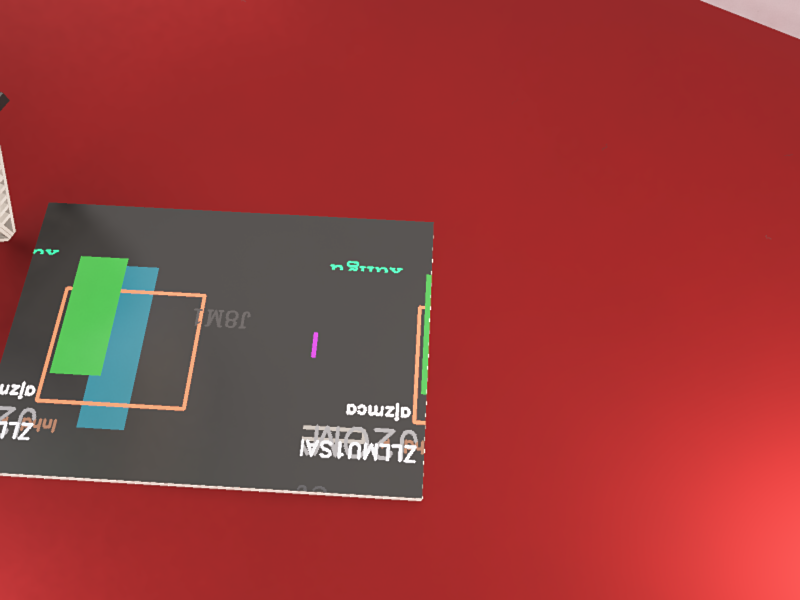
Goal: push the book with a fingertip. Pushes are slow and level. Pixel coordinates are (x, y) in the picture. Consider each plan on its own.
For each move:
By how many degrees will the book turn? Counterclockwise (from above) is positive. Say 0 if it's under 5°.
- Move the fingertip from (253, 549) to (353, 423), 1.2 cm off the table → 22
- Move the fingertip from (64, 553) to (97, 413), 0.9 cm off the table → -16
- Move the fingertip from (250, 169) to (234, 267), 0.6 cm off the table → 0
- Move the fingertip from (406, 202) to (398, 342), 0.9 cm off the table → -27
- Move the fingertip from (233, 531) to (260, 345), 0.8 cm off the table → 13
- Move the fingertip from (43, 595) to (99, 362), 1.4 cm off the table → -24
